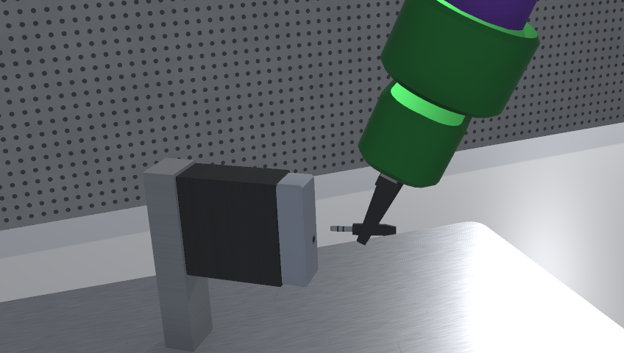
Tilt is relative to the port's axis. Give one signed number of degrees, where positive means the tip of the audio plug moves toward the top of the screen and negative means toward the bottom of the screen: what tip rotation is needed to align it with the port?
4
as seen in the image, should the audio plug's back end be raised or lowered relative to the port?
it should be lowered.
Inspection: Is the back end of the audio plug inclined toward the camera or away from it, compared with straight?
The back end is inclined 9° away from the camera.
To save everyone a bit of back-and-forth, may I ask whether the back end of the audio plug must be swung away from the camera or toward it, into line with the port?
Toward
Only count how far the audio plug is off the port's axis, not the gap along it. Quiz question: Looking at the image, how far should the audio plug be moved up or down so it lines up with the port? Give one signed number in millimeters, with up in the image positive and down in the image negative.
-7.9 mm
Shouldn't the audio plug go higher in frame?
No
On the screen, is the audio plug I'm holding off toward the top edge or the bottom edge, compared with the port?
top
